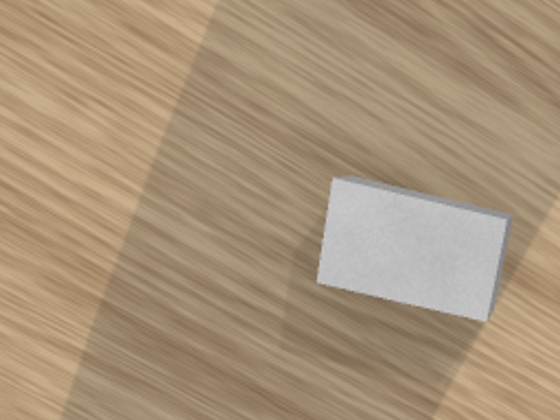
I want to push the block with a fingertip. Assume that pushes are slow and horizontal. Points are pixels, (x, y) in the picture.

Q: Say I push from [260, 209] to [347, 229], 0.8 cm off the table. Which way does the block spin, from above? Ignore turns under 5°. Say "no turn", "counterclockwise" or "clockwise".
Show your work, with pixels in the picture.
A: In the picture, it goes mostly right.
The center of mass is at [417, 247].
The push's line passes through the center of mass.
Pushing right, through the center of mass, slides it with almost no turn.
Answer: no turn
